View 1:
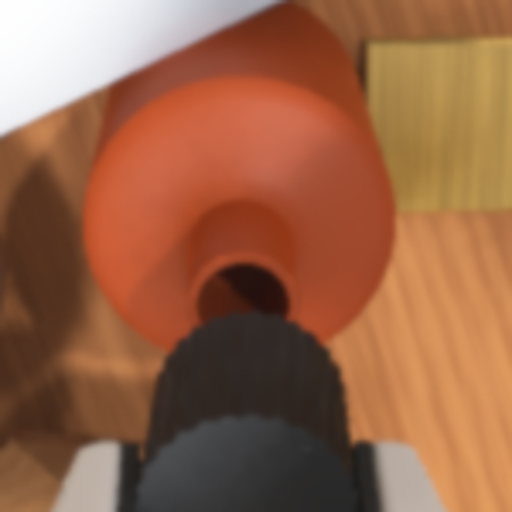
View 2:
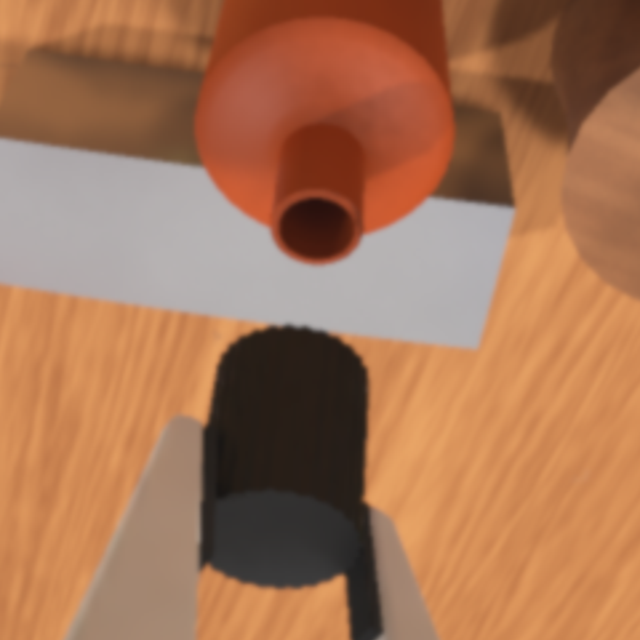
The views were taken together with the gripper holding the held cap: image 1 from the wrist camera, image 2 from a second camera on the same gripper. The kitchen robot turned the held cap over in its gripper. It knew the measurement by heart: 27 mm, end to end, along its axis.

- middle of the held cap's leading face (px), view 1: (249, 400)
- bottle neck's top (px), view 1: (243, 305)
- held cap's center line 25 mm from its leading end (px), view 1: (247, 505)
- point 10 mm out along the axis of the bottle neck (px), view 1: (244, 338)
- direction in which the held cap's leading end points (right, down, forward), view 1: [0.03, -0.10, 0.99]
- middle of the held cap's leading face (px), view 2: (292, 379)
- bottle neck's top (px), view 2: (316, 229)
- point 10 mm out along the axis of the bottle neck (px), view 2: (313, 268)
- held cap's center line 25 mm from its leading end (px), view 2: (276, 528)
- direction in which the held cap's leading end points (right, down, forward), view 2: [0.10, -0.53, 0.84]
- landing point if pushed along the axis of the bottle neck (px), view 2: (305, 240)
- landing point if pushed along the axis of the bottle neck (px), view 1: (244, 285)

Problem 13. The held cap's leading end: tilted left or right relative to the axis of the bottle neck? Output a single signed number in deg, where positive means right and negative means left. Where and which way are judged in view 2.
0

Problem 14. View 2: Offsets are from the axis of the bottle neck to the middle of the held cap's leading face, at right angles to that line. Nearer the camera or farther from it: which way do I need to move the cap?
Nearer the camera.

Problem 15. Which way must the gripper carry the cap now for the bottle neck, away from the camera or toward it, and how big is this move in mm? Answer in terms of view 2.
Toward the camera, 2.3 mm.

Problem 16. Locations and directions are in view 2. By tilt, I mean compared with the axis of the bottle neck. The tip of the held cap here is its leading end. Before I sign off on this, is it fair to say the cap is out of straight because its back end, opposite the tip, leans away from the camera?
Yes

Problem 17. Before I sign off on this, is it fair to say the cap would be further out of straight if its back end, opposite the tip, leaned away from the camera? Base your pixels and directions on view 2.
Yes
